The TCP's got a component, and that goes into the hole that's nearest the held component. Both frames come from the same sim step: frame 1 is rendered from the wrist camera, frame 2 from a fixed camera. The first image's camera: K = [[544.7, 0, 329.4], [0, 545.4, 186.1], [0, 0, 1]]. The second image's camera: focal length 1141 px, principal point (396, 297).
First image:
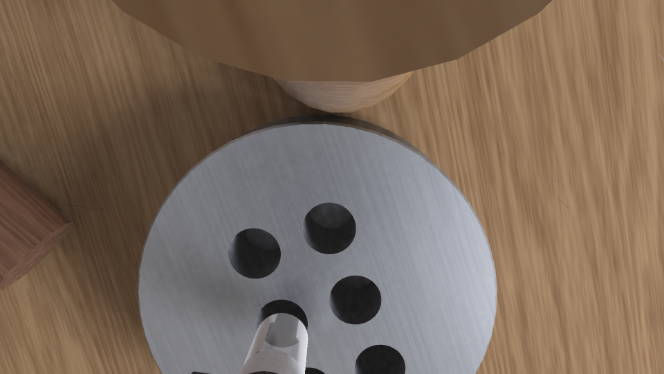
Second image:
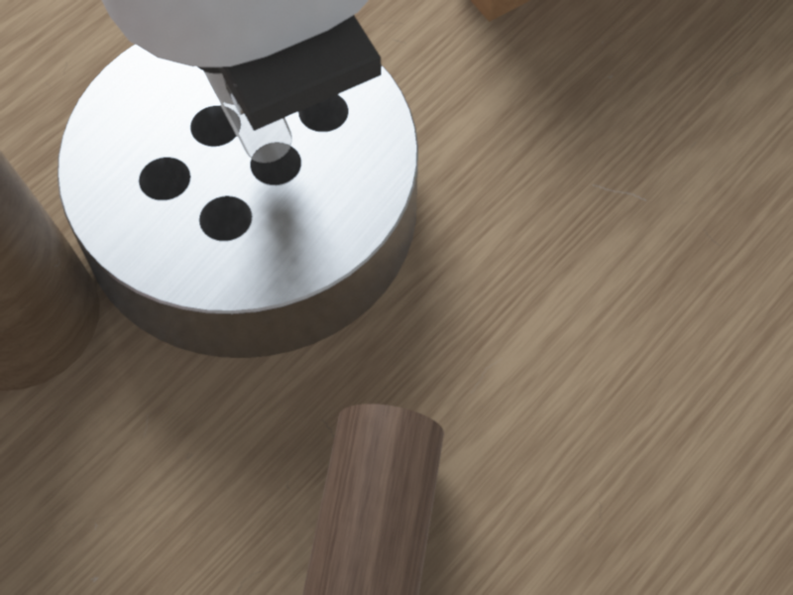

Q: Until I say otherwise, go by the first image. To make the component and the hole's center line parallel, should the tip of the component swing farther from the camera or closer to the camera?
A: Closer
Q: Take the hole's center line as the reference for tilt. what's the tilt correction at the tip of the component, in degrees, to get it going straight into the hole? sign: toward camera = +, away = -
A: +9°
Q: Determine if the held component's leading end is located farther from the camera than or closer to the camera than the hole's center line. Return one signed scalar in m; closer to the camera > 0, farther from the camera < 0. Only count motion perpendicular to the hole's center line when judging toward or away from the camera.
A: 0.0007
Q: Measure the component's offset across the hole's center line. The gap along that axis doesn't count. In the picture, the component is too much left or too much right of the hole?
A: Too much right
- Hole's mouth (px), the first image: (282, 323)
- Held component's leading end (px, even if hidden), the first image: (282, 337)
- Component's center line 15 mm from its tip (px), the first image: (276, 359)
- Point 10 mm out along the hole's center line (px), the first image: (277, 341)
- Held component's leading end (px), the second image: (268, 142)
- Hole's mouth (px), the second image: (275, 163)
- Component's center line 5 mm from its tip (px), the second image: (263, 132)
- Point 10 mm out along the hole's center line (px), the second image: (272, 141)
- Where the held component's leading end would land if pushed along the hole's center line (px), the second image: (272, 161)
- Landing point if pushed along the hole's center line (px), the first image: (285, 321)
